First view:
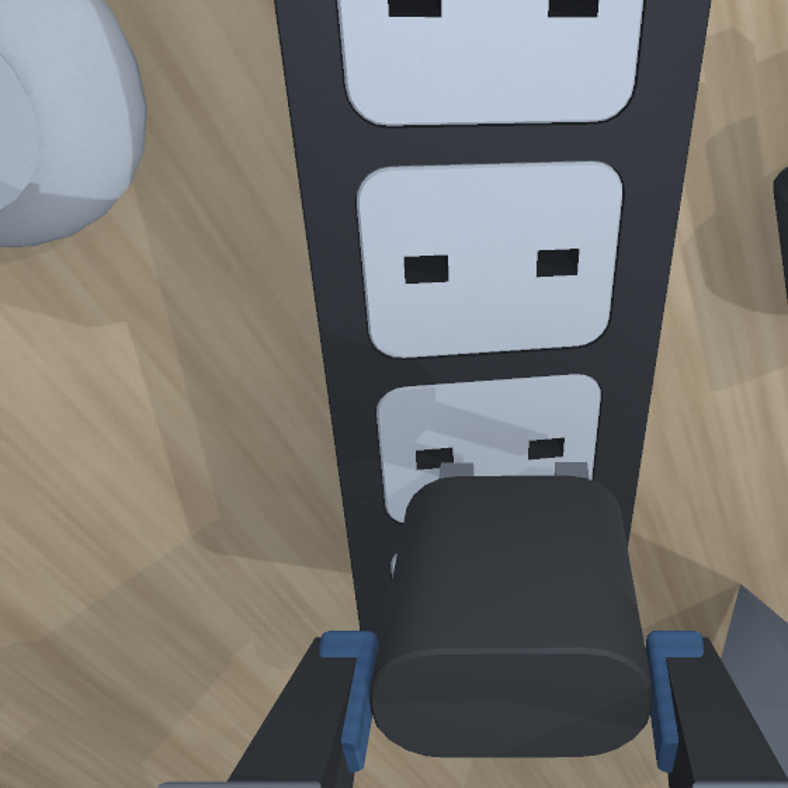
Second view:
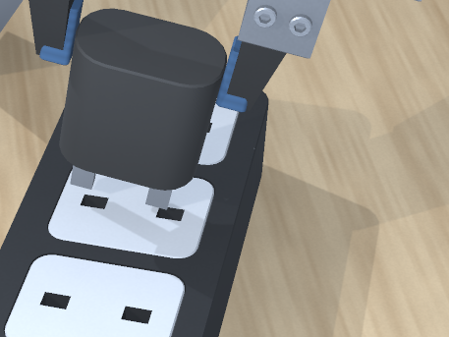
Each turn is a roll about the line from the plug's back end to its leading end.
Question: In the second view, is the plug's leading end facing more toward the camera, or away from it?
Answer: away
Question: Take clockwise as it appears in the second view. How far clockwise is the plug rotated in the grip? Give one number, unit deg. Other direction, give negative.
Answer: 0.0
